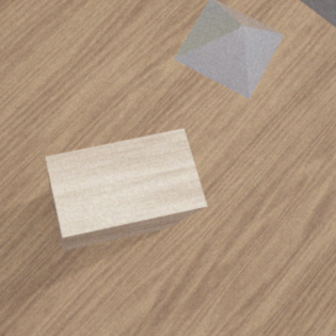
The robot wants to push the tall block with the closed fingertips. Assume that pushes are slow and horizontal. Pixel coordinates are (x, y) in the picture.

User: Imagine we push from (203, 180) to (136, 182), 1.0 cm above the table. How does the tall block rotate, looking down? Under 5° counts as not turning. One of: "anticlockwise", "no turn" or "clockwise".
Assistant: anticlockwise

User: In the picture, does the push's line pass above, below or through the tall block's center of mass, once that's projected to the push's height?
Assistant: Above it

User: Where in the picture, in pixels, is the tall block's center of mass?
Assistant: (115, 198)

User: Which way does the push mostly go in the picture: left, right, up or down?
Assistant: left
